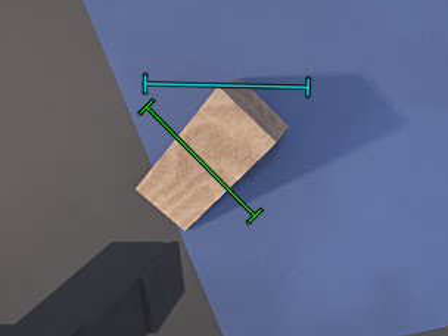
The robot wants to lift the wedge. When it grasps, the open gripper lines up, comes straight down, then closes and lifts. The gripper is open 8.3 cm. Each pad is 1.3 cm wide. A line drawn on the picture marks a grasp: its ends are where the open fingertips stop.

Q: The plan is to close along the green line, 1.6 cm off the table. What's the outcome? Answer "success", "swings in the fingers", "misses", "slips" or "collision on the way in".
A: success
